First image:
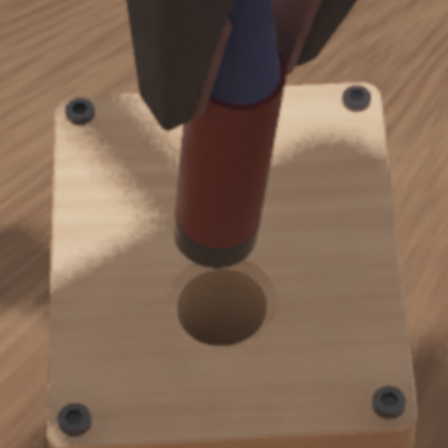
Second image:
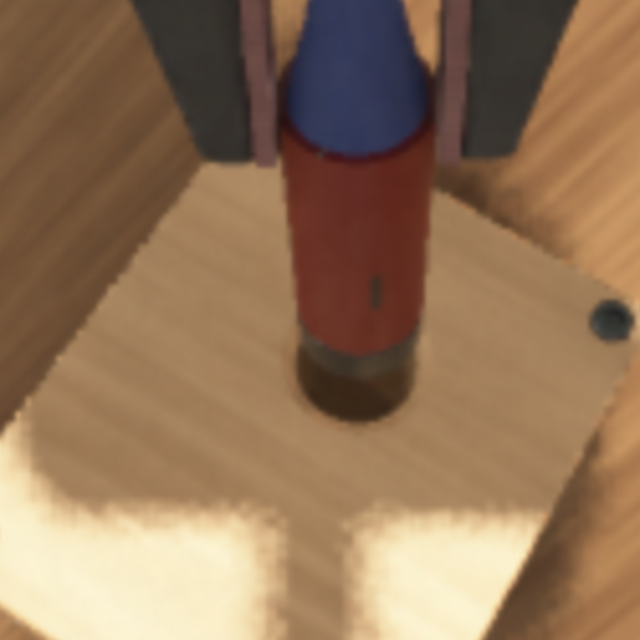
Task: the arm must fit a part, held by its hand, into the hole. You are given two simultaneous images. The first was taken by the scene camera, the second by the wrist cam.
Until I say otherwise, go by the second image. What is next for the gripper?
Swing the part's rear end 5° right and 5° to the near side, pivoting on its leading end. Move the part 2 mm to the far side. Then guide it straight in.

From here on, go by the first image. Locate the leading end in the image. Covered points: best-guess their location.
[214, 234]

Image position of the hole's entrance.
[221, 302]

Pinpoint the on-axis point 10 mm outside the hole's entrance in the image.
[219, 275]

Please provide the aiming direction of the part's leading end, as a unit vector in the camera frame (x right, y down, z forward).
[-0.11, 0.53, 0.84]

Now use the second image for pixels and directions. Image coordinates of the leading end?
[360, 325]

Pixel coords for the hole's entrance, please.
[357, 359]

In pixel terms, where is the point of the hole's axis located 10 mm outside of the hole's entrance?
[361, 337]

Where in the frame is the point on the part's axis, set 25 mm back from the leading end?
[359, 232]

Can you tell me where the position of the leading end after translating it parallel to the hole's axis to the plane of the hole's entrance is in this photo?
[352, 373]

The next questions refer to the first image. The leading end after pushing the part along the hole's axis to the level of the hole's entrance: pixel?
[219, 292]
